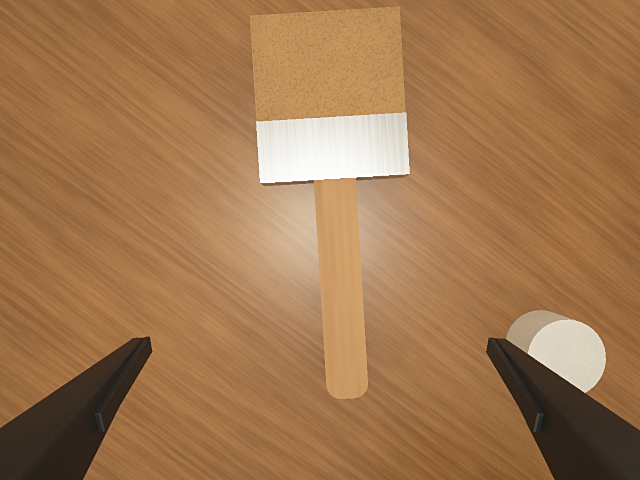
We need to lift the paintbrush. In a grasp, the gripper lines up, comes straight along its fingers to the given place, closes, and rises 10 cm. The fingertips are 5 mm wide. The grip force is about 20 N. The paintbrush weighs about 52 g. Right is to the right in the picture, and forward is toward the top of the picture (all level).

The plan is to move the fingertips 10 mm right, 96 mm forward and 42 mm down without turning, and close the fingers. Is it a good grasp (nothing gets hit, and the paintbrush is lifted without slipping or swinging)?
No
